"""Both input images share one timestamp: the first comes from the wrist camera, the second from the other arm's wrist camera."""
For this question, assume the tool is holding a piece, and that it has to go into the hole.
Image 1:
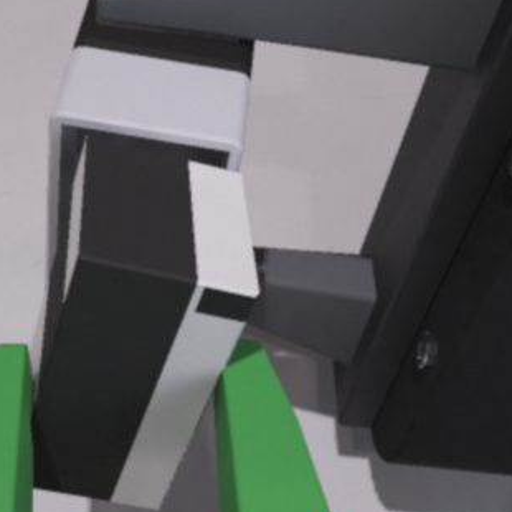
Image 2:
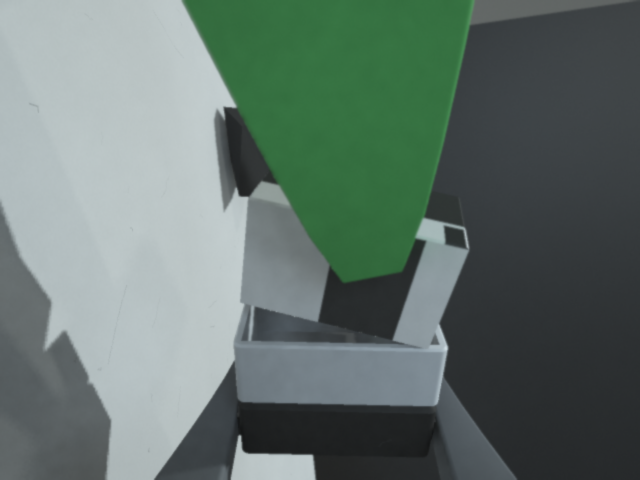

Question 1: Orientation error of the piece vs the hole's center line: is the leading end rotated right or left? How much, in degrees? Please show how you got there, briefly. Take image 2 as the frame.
Leading end at [339, 296]
10 mm back along its center line: [349, 253]
If it were straight, that would be at [341, 248]
The difference has a component of 8.0 px right
At about 5.61 px/mm, that's 8.0 / 5.61 = 1.4 mm
Its back end leans asin(1.4 / 10) = 8° that way, so its leading end points left
Final answer: Left, 8°
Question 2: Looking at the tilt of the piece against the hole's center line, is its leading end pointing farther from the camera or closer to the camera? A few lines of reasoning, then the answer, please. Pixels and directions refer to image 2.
If it were straight, the piece would be seen about 57° from end-on
It's seen about 51° from end-on
Its back end leans 57 - 51 = 6° closer to the camera, so its leading end points farther from the camera
Final answer: Farther
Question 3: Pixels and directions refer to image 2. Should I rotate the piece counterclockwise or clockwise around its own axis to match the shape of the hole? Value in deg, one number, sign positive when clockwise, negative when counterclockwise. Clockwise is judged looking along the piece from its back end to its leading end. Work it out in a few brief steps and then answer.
Across its leading end, its midline runs from [254, 275] to [426, 317]
Matched to the hole, that would run from [251, 284] to [425, 307]
So it's rolled about 9° clockwise
Final answer: -9
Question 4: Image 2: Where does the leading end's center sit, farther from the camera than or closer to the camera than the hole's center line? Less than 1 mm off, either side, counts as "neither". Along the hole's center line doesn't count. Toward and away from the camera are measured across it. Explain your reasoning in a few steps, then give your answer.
Image 2: leading end at [339, 296], hole at [338, 312]
Image 1: leading end at [125, 272], hole at [131, 252]
Let g be the gap along the axis, d the offset away from image 2's camera, and s the offset to the right in image 2
s ≈ 0.0 mm
In image 2 it looks 3.0 mm out along the axis: 0.82 g + 0.57 d = 3.0
In image 1 it looks -0.3 mm across the axis (right is positive): -1.0 d = -0.3
Solving: g = 3.5 mm, d = 0.3 mm
Final answer: neither
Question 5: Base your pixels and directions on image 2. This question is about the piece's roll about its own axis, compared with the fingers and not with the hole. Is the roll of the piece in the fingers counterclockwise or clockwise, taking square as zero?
Clockwise
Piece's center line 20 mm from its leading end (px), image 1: [124, 390]
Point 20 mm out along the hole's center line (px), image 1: [105, 379]
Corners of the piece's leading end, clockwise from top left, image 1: [86, 134], [240, 171], [156, 383], [27, 358]
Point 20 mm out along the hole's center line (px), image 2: [343, 216]
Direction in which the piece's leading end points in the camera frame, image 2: [-0.15, 0.83, 0.54]
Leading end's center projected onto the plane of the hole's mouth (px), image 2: [338, 311]
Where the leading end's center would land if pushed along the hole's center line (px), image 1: [129, 252]
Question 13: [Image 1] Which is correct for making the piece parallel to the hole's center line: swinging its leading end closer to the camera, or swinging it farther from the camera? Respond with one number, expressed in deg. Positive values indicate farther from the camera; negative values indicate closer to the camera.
-8
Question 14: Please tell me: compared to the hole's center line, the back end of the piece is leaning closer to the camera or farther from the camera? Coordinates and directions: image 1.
Closer
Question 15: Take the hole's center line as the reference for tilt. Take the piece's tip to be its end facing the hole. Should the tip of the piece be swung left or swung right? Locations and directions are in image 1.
It should be swung right.
